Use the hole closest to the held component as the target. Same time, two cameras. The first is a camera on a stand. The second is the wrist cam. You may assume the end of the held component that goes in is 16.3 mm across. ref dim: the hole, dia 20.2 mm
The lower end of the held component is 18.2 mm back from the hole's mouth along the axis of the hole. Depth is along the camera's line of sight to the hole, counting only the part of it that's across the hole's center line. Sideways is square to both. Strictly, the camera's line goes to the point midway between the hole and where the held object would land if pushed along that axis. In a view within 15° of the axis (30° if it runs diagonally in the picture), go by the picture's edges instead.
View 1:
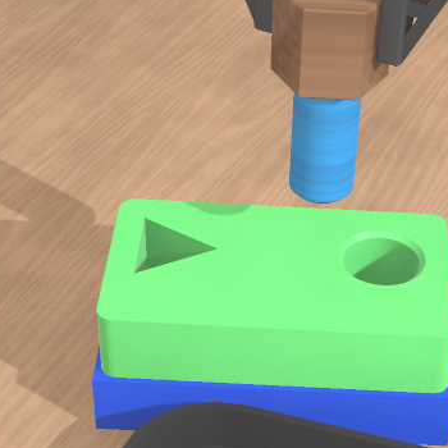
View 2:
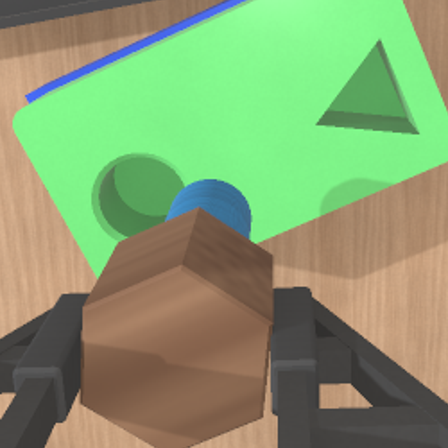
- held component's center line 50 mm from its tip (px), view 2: [179, 345]
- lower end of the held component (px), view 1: [320, 187]
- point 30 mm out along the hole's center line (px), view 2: [113, 254]
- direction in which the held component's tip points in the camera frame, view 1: [-0.05, 0.75, 0.66]
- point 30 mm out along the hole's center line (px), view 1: [393, 161]
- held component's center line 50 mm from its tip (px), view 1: [334, 6]
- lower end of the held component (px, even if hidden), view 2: [211, 215]
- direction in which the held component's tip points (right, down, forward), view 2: [-0.02, -0.25, 0.97]
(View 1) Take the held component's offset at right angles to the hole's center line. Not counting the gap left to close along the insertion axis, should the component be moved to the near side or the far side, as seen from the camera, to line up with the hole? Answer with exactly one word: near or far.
near
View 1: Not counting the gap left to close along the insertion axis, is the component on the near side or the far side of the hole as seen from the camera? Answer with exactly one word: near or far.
far
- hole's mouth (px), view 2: [142, 201]
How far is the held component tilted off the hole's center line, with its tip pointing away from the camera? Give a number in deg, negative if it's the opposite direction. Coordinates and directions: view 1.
0
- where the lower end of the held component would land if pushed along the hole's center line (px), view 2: [218, 187]
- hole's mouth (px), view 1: [381, 257]
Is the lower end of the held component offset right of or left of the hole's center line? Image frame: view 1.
left
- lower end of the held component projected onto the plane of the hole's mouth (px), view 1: [316, 244]
